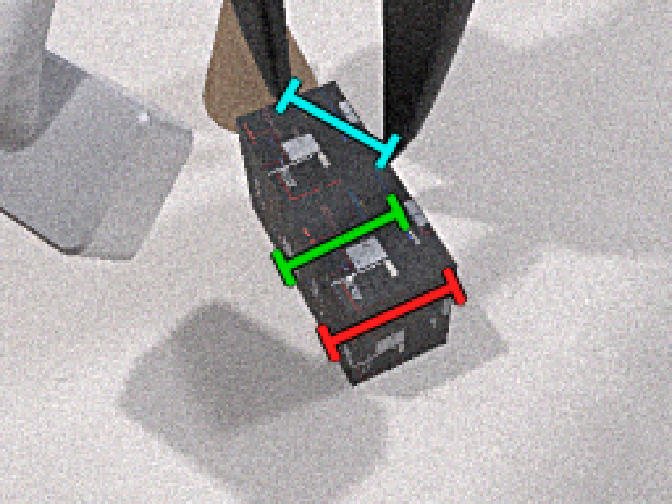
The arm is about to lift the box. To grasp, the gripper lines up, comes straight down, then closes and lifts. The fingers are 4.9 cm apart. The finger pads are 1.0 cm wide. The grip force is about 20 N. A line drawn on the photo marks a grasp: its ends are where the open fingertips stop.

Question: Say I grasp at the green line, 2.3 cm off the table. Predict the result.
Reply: It's held firmly, and lifts cleanly.
